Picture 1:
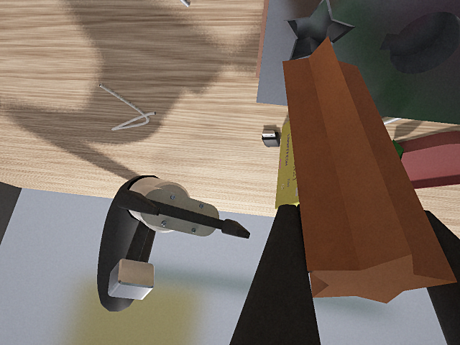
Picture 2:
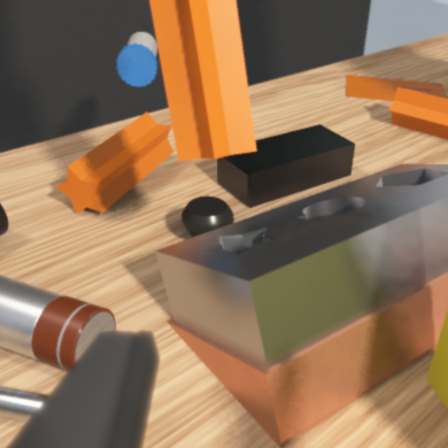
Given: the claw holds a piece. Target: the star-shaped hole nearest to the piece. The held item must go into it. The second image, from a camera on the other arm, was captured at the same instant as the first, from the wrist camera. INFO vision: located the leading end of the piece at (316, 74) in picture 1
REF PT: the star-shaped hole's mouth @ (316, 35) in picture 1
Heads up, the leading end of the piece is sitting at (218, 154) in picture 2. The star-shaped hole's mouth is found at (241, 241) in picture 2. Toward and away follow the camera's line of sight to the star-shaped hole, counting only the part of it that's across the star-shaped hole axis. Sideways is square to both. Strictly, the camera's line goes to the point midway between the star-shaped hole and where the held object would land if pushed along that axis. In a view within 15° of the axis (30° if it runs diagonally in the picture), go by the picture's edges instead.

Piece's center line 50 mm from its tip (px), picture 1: (342, 172)

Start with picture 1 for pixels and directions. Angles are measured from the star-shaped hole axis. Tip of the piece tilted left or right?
Left

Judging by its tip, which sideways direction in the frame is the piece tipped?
Left
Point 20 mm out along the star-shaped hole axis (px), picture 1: (319, 56)
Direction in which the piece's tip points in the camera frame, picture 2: [0.12, 0.95, 0.30]
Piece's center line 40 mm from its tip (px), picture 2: (200, 36)
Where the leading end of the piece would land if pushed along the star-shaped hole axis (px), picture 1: (311, 36)
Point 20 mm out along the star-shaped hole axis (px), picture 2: (230, 191)
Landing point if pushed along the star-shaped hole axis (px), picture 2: (238, 243)
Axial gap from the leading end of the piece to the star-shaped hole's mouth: 34.1 mm
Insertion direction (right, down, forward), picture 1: [0.13, -0.76, 0.64]
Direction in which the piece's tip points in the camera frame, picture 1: [0.06, -0.76, 0.64]
